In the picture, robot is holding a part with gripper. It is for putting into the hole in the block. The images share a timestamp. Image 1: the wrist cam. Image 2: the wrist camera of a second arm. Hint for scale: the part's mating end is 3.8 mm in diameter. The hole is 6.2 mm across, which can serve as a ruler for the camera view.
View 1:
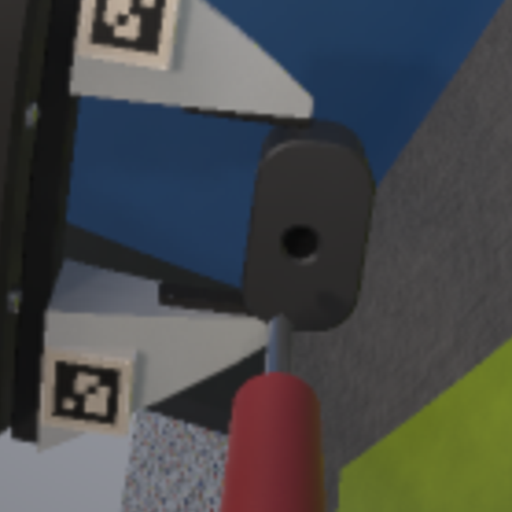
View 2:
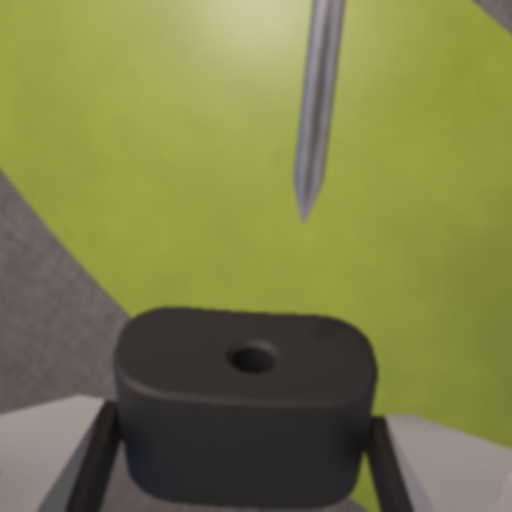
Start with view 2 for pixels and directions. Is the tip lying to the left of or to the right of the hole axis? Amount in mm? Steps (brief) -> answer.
Tip at x=303, y=221, hole at x=253, y=355
Gap along the axis ≈ 24.0 mm
Pushed straight in, it lands at x=291, y=368
Its miss has a component of 38.4 px to the right
Scale that way ≈ 7.32 px/mm
Offset = 38.4 / 7.32 = 5.2 mm
Final answer: 5.2 mm right
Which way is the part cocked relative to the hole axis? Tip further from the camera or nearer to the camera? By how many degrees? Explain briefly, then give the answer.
Tip at x=303, y=221
20 mm back along its center line: x=322, y=60
If it were straight, that would be at x=316, y=60
The difference has a component of 0.0 px further from the camera
At about 1.85 px/mm, that's 0.0 / 1.85 = 0.0 mm
Its tail end leans asin(0.0 / 20) = 0° that way
Final answer: 0°
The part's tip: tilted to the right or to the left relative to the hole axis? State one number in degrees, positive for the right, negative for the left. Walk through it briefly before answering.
Tip at x=303, y=221
20 mm back along its center line: x=322, y=60
If it were straight, that would be at x=316, y=60
The difference has a component of 5.1 px to the right
At about 8.98 px/mm, that's 5.1 / 8.98 = 0.6 mm
Its tail end leans asin(0.6 / 20) = 2° that way, so its tip points to the left
Final answer: -2
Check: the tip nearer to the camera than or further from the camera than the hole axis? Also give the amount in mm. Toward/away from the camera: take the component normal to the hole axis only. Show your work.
View 2: tip at x=303, y=221, hole at x=253, y=355
View 1: tip at x=281, y=314, hole at x=300, y=244
Let g be the gap along the axis, d the offset away from view 2's camera, and s the offset to the right in view 2
s ≈ 5.2 mm
In view 2 it looks 16.7 mm out along the axis: 0.76 g + 0.65 d - 0.03 s = 16.7
In view 1 it looks -3.3 mm across the axis (right is positive): 0.98 d - 0.2 s = -3.3
Solving: g = 24.2 mm, d = -2.3 mm
Final answer: 2.3 mm nearer
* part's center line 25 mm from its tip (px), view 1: x=278, y=383
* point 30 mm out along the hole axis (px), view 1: x=301, y=300
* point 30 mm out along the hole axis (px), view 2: x=263, y=165
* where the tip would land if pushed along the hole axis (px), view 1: x=283, y=268
